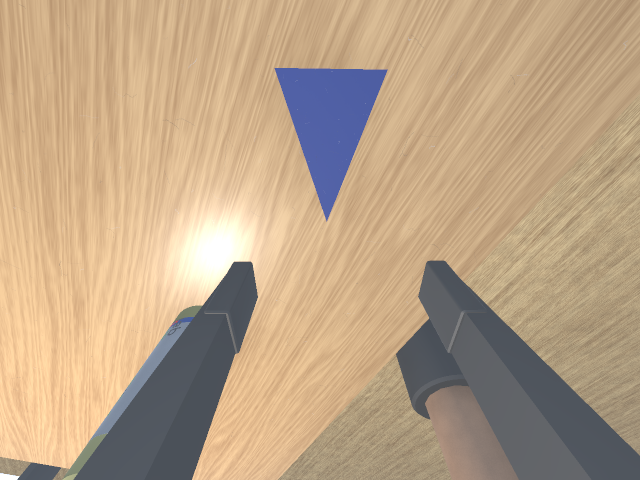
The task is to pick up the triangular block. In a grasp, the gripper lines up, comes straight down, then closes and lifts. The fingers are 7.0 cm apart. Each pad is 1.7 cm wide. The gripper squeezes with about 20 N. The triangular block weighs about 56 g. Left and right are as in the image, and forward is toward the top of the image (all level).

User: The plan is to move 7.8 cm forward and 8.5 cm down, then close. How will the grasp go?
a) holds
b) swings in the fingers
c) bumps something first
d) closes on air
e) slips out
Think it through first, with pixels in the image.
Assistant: Open fingertips: (273, 82) and (393, 81)
Their height above the table: 1.0 cm
Way in: clear.
The fingers overlap it by 1.4 cm from their tips.
Width at the pads: 5.8 cm
Once gripped, the pads press on it head-on.
Weight: about 56 g
Center of mass: (328, 128), 2.6 cm horizontally from the middle of where it's gripped
The pads can hold that.
Answer: a

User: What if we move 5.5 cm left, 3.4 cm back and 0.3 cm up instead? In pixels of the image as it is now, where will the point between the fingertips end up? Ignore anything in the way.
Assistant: (221, 341)

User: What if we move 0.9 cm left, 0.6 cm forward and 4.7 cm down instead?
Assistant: (318, 221)

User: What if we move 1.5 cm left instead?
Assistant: (303, 279)

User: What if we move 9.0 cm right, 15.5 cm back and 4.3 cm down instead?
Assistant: (430, 391)

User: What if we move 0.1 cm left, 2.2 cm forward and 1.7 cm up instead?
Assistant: (341, 256)

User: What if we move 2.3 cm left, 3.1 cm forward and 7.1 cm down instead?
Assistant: (295, 170)

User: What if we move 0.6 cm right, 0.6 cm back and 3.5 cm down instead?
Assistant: (344, 250)

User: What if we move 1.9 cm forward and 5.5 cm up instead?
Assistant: (362, 381)
